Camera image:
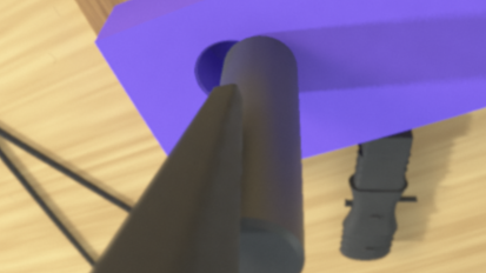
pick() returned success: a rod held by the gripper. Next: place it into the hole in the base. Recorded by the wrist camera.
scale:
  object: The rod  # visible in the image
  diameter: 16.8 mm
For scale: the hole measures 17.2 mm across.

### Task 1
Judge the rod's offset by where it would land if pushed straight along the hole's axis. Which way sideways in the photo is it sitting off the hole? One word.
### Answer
right
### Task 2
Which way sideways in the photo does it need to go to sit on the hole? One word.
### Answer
left
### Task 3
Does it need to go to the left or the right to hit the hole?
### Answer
left
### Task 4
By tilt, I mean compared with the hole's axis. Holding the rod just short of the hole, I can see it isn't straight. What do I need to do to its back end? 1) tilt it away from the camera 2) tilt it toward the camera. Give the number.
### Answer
1
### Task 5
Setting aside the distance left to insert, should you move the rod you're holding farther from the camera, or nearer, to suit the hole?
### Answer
Farther
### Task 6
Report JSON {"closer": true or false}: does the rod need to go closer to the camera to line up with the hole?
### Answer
{"closer": false}
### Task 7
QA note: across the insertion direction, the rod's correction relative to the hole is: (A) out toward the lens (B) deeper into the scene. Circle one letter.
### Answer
B
